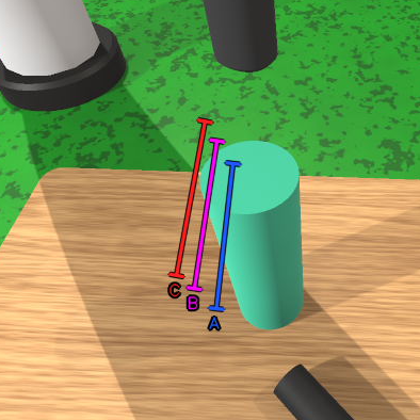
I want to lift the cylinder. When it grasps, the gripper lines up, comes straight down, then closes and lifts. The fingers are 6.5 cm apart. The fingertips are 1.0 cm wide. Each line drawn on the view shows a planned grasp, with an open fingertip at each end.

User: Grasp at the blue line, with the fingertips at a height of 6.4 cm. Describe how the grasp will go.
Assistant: It's held firmly, and lifts cleanly.
